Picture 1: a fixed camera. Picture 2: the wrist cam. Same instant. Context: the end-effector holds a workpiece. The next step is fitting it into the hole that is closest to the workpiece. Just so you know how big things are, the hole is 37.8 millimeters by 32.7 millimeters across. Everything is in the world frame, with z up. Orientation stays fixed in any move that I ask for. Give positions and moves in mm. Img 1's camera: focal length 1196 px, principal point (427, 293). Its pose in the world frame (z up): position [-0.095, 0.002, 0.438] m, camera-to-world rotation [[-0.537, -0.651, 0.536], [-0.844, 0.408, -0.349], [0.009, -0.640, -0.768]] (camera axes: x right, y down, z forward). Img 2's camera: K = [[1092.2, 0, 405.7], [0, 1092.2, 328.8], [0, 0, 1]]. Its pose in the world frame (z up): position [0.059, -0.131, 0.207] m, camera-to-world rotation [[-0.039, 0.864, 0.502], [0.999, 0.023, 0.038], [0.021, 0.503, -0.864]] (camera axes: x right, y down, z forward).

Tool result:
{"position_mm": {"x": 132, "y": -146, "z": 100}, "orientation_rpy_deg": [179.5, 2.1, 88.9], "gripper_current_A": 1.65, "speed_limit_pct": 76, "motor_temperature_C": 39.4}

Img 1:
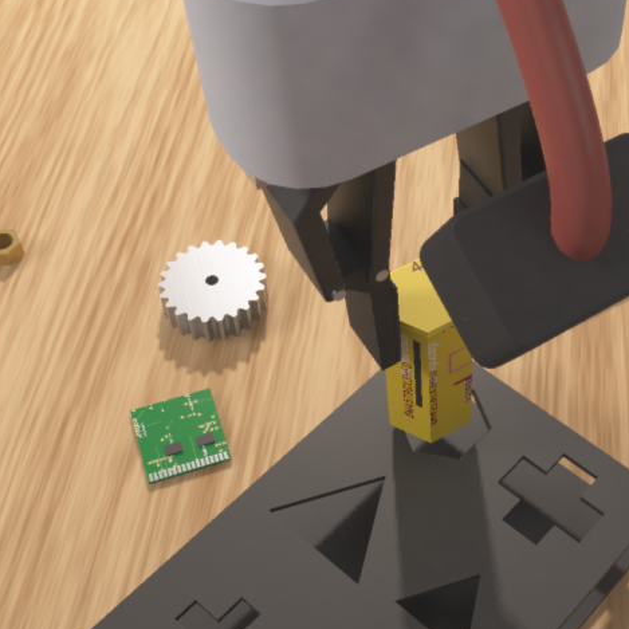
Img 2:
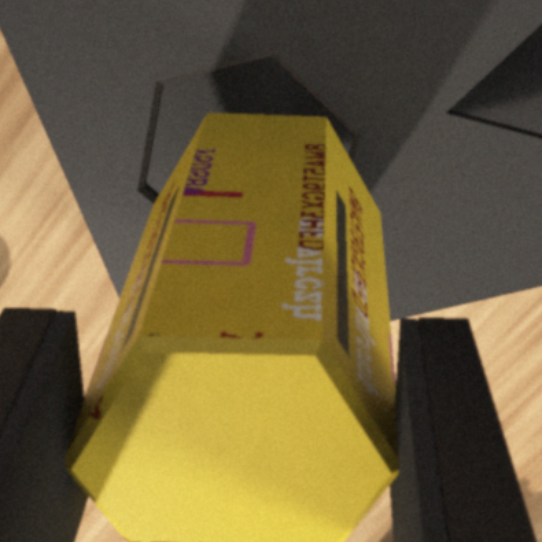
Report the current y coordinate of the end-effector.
-146 mm

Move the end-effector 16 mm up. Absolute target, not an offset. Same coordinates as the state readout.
{"x": 132, "y": -146, "z": 116}
